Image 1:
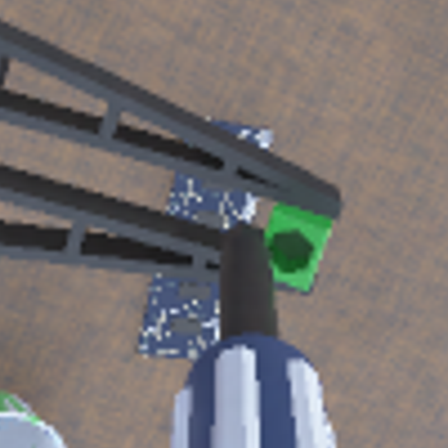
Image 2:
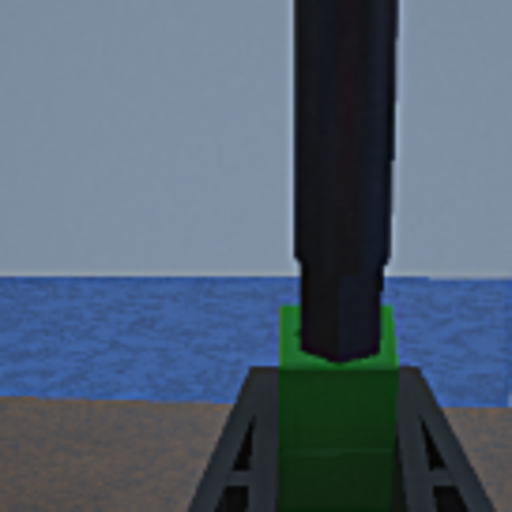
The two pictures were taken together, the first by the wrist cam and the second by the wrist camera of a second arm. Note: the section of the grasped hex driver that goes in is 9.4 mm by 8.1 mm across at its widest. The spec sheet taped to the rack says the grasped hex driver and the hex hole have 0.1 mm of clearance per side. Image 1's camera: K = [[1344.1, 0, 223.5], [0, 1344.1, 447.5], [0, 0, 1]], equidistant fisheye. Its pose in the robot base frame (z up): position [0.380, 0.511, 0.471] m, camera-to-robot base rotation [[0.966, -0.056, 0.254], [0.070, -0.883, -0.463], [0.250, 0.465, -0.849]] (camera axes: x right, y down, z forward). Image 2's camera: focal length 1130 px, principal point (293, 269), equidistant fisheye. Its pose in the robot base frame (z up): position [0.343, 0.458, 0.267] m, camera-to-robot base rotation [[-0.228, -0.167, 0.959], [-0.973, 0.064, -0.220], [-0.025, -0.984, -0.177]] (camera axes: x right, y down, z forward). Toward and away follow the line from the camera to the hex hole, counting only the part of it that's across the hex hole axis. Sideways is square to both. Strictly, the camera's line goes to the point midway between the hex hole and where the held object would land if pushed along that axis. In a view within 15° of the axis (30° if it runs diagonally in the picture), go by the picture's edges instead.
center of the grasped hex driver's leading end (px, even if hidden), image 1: (244, 242)
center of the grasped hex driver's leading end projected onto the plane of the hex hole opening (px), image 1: (248, 236)
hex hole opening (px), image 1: (290, 251)
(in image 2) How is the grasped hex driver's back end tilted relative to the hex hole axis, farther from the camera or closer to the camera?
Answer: farther
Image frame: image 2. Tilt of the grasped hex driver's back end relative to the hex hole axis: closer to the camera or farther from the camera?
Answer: farther
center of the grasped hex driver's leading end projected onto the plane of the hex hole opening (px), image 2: (339, 383)
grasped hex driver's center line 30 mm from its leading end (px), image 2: (345, 56)
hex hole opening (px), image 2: (337, 333)
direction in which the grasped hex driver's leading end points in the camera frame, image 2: [0.00, 0.91, 0.42]
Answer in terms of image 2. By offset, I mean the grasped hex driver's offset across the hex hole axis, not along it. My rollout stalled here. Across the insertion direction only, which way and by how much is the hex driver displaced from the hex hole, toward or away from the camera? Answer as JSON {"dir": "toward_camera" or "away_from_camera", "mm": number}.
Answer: {"dir": "toward_camera", "mm": 8.6}
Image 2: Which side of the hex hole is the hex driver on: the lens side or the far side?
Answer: the lens side
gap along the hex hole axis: 5.1 mm
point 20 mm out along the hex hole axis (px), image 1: (277, 278)
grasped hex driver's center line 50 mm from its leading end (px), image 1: (249, 337)
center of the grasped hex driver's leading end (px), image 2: (340, 345)
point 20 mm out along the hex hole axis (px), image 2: (340, 175)
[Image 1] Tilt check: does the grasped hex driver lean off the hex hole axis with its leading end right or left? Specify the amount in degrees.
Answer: left, 9°
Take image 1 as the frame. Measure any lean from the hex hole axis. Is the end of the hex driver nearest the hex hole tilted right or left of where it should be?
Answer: left
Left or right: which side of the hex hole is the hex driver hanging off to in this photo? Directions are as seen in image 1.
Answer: left
